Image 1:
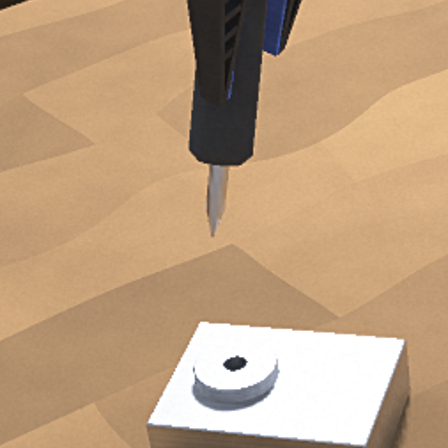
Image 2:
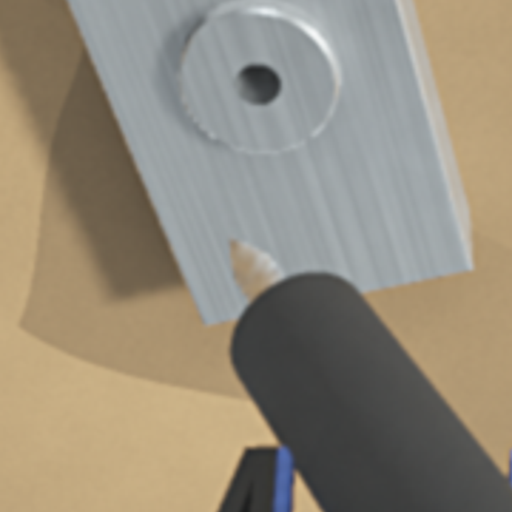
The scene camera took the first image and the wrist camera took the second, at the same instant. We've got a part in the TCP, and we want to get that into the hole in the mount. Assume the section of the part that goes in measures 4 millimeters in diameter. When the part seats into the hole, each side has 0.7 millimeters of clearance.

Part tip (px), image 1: [212, 236]
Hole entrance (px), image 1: [235, 363]
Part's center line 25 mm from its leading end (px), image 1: [224, 114]
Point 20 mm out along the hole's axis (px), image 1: [223, 286]
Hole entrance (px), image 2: [258, 84]
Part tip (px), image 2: [231, 239]
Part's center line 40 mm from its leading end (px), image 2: [412, 495]
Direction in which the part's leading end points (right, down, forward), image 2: [-0.41, -0.55, 0.73]
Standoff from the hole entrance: 32.3 mm
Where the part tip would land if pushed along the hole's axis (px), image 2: [257, 80]
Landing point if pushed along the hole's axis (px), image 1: [232, 363]
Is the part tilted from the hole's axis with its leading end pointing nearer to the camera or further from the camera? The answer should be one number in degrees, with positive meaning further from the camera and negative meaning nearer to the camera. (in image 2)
+7
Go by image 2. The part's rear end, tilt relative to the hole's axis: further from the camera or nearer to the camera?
Nearer
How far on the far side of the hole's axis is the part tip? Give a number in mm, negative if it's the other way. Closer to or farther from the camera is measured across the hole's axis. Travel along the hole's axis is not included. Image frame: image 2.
-0.5
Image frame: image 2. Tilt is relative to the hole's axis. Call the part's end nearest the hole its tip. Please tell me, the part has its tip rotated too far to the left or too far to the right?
Too far to the left.
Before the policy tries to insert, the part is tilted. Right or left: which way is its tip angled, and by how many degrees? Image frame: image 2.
Left, 24 degrees
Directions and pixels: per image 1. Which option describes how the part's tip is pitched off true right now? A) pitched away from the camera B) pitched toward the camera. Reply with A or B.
B
